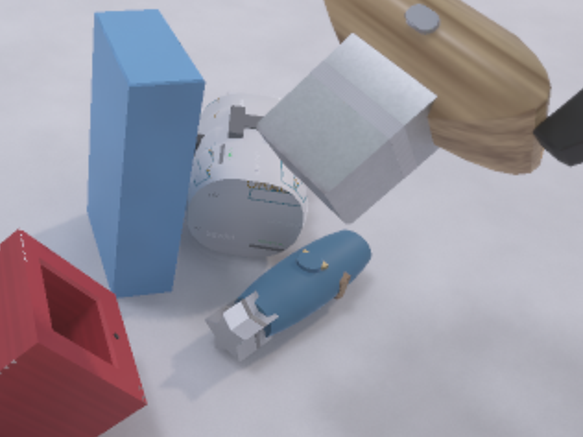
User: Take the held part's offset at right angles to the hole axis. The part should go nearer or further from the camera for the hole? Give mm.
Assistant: Further, 3 mm.

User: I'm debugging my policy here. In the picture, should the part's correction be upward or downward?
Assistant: Upward

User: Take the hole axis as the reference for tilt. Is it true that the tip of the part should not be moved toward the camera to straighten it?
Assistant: Yes

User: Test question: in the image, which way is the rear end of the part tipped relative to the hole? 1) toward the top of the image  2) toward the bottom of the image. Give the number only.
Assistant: 1

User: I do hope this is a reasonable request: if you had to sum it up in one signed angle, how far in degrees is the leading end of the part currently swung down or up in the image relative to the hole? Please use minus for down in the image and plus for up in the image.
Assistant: -6°
